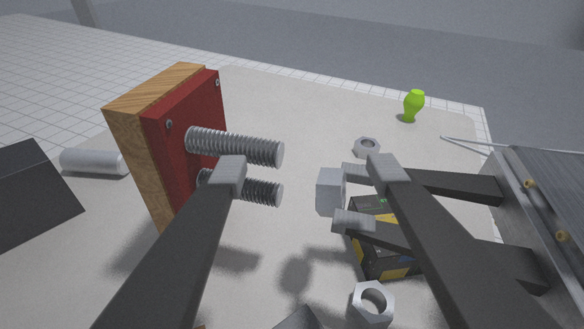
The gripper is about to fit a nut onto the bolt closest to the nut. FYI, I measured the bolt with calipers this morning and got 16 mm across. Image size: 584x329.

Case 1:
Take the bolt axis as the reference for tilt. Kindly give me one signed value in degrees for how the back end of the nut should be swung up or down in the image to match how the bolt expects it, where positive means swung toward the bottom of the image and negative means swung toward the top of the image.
+7°

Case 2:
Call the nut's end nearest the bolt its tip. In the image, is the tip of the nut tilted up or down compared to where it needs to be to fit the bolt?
down

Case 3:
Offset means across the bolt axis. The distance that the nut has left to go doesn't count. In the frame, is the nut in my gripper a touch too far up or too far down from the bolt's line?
up

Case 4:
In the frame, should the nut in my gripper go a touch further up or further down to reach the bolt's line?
down

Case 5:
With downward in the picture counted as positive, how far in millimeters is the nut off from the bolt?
-7.0 mm

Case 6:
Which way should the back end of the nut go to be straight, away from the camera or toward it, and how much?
Away from the camera, 9 degrees.

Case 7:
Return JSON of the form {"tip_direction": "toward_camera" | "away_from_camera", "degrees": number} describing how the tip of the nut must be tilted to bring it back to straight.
{"tip_direction": "toward_camera", "degrees": 9}
